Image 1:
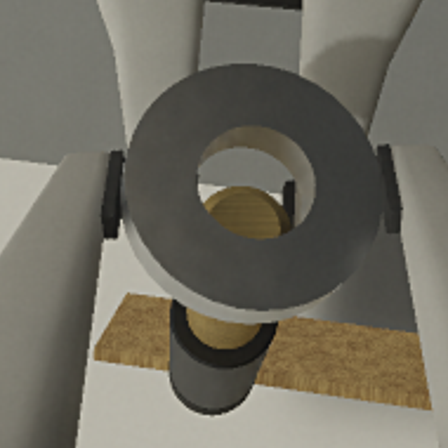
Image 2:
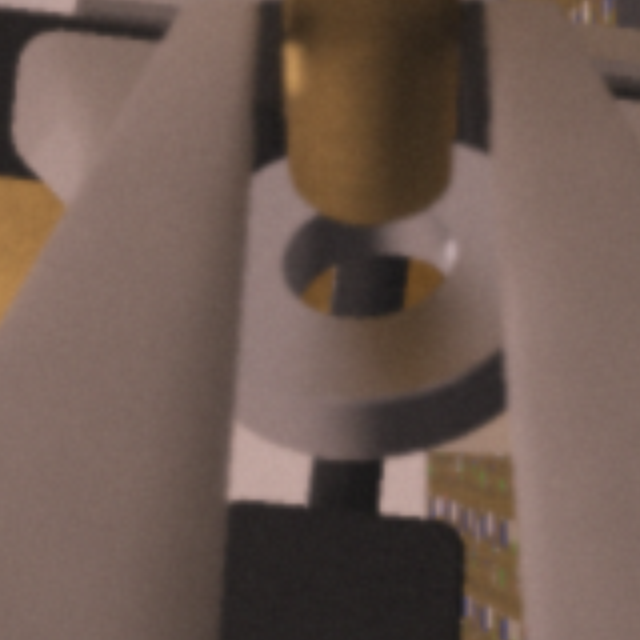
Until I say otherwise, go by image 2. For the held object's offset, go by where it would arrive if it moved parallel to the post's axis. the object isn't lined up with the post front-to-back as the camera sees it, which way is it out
forward, toward the camera
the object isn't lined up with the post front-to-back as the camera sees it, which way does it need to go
back, away from the camera
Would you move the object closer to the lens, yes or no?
No
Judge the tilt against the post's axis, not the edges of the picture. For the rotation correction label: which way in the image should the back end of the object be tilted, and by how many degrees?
Left, 7.2°
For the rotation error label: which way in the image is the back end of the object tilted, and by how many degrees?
Right, 7.2°
